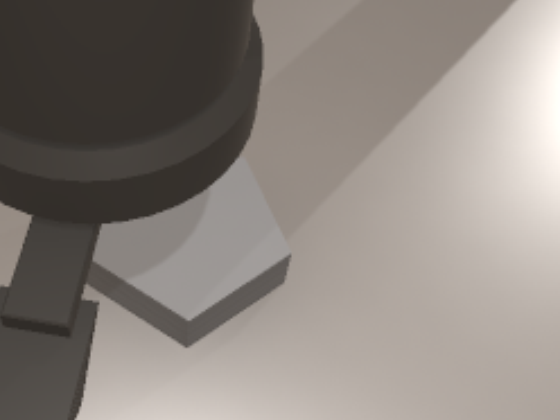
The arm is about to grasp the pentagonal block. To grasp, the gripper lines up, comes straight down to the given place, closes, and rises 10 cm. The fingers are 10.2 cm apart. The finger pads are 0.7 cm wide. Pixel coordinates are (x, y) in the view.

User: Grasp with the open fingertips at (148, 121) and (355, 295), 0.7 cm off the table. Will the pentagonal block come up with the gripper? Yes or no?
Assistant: No
